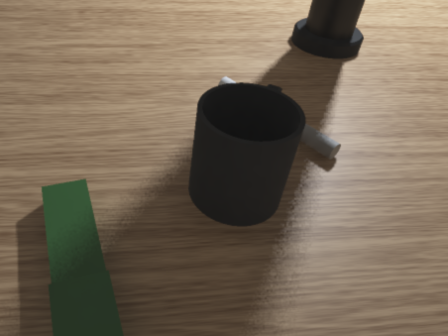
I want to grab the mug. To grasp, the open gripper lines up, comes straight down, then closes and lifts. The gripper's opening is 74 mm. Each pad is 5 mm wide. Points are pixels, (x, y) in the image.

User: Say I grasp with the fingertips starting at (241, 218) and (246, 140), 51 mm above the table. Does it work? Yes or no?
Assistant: Yes
